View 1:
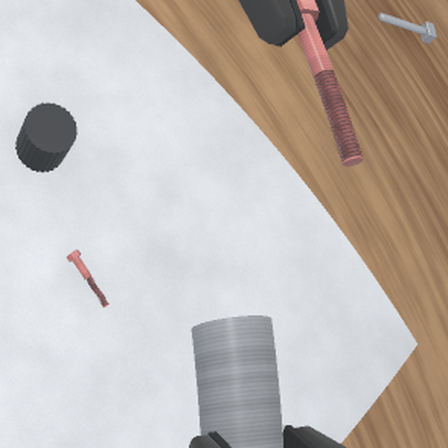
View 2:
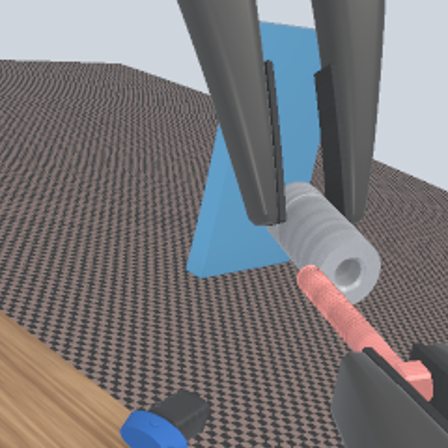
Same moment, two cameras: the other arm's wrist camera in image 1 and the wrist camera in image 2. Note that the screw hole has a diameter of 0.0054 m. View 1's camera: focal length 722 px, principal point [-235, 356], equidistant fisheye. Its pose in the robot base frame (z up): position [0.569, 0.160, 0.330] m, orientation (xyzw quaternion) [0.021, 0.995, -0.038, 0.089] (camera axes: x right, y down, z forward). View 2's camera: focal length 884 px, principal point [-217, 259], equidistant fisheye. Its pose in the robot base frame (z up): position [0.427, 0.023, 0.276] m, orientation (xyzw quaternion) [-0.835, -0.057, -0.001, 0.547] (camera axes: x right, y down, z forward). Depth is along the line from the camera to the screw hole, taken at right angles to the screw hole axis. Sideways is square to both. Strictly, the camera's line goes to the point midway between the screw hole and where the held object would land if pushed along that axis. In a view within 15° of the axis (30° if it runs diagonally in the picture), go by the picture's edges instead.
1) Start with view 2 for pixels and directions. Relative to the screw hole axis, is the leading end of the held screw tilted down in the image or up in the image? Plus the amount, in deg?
Down, 2°

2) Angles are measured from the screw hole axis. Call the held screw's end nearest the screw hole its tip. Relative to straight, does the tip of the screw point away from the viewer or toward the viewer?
toward

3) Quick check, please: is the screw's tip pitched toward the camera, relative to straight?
Yes

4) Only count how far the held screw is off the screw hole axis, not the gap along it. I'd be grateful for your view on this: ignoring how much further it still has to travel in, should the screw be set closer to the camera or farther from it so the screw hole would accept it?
farther
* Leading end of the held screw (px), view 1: [353, 162]
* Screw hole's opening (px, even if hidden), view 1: [231, 324]
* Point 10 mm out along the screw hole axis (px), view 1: [222, 260]
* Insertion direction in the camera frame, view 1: [0.02, 0.99, -0.16]
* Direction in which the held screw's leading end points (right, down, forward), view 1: [0.08, 0.98, -0.16]
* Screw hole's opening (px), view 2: [349, 274]
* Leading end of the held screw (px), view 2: [307, 276]
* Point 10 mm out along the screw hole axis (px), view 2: [374, 304]
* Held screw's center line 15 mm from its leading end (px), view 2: [358, 333]
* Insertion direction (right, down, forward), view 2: [0.10, -0.46, 0.88]
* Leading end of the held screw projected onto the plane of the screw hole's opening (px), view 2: [251, 207]
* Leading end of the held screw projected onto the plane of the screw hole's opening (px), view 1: [382, 306]
